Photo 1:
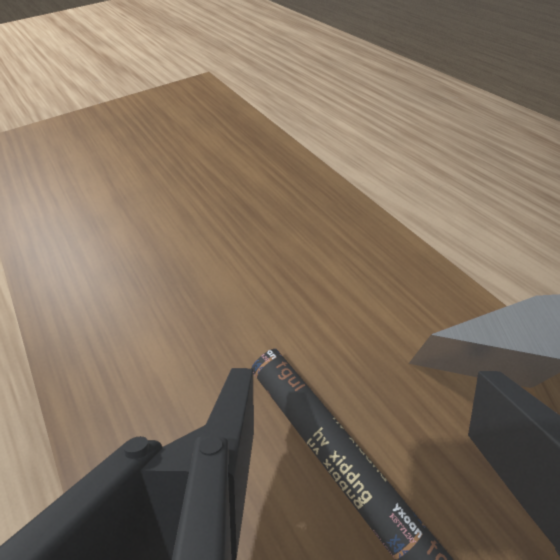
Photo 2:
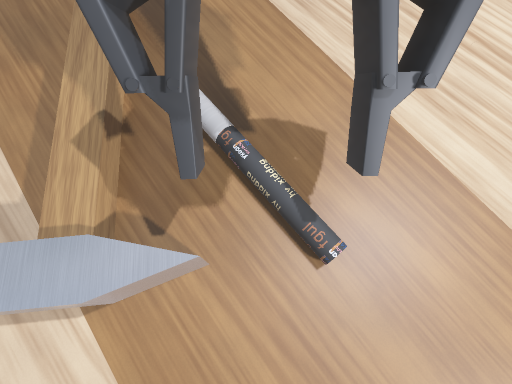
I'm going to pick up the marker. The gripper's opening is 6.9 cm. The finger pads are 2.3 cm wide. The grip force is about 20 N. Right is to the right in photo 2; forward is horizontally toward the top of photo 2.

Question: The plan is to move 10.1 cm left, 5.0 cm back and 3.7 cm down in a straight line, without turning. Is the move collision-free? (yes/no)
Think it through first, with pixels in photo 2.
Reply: Path of the gripper's tip: (277, 170) to (77, 288)
Height above the table: 5.3 cm to 1.6 cm
After 6.3 cm, a finger hits the hammer at (88, 235).
Answer: no
